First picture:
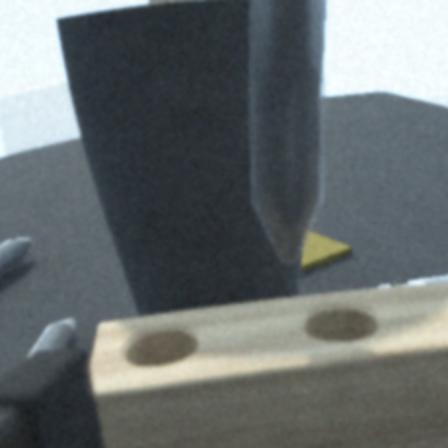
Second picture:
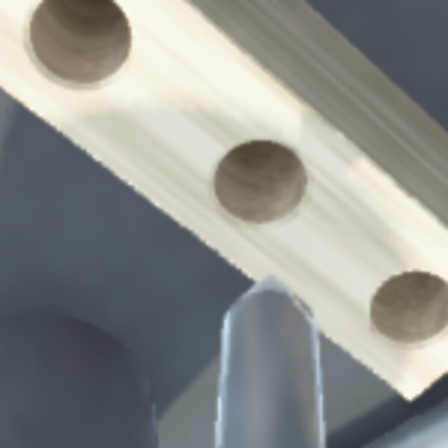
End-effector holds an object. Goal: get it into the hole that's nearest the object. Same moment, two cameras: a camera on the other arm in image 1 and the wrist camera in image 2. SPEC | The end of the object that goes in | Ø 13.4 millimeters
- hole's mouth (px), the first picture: (340, 321)
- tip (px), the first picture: (289, 260)
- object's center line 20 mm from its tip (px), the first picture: (287, 160)
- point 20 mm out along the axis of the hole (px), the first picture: (338, 224)
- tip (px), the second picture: (270, 284)
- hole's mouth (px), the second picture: (260, 185)
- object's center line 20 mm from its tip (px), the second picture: (270, 363)
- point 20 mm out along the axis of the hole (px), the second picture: (266, 252)
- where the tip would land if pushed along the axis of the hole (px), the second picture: (267, 248)
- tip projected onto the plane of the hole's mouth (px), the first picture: (292, 309)
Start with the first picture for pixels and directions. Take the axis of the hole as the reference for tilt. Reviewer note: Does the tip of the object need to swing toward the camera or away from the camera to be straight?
The tip needs to swing 2° away from the camera.
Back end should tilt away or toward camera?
toward
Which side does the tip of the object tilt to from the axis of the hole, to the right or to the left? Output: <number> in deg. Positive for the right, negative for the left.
-2
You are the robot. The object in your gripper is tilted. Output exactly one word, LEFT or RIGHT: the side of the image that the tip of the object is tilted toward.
LEFT
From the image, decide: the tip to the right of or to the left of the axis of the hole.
left
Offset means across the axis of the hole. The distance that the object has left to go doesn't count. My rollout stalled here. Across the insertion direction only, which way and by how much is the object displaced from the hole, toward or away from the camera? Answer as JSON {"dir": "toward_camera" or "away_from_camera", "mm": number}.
{"dir": "away_from_camera", "mm": 6}
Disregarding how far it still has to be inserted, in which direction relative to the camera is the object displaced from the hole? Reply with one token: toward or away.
away
